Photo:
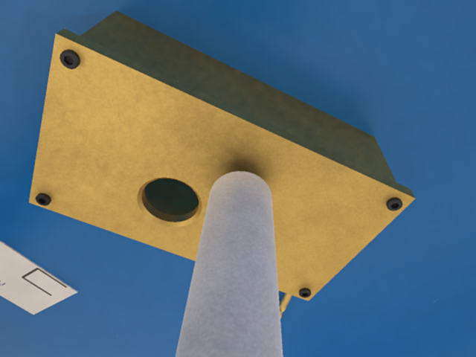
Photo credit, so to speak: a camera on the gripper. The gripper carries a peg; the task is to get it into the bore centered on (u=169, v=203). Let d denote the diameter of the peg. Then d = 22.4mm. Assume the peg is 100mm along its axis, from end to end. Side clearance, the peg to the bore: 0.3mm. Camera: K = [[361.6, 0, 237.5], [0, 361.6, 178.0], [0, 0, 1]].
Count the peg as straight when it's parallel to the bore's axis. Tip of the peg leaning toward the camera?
No
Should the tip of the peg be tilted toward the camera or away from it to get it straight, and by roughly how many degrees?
Toward the camera, 7°
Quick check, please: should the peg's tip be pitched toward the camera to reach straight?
Yes
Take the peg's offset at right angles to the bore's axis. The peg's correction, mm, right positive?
-25.8 mm
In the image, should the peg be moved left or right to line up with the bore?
Left
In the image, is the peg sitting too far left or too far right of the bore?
Right
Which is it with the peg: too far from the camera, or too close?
Too close to the camera, 16.0 mm.
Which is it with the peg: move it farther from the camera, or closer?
Move it farther from the camera, 16.0 mm.
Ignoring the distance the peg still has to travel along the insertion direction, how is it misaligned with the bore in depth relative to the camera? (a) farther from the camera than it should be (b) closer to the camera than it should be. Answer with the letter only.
b
